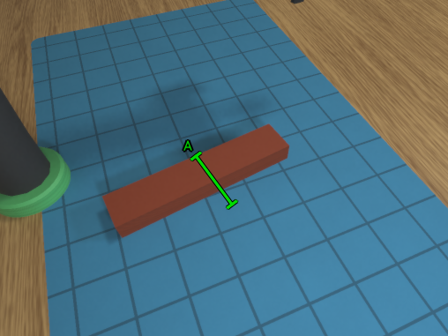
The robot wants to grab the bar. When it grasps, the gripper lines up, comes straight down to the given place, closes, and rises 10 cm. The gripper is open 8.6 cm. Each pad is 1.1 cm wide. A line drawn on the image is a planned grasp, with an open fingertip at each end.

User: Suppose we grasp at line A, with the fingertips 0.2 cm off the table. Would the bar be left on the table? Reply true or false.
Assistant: false
